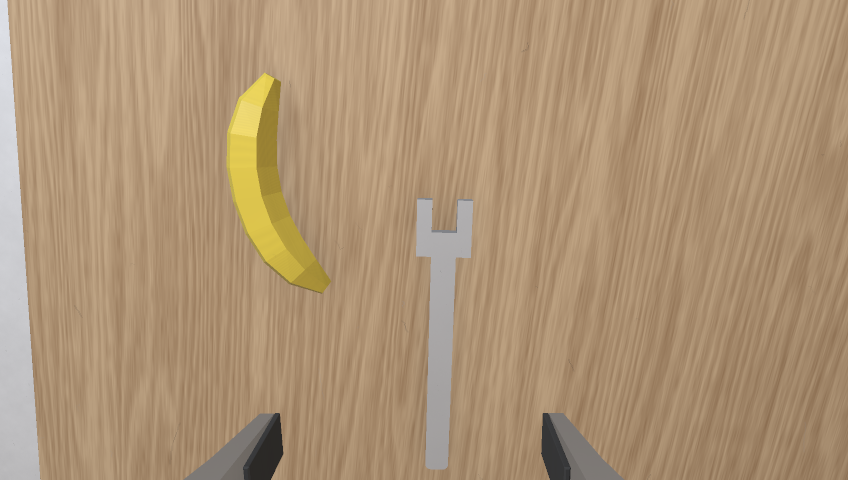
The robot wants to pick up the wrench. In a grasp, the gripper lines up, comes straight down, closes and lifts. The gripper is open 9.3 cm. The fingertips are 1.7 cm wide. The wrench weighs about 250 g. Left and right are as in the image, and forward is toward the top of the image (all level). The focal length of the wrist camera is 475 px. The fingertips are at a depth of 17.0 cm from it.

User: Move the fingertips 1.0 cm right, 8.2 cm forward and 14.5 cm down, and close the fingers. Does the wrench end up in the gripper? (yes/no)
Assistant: no

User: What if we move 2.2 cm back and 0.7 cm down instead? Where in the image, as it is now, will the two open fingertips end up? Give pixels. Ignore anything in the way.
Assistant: [291, 474] and [534, 475]

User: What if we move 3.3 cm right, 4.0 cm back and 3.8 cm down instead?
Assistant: [385, 462] and [591, 462]
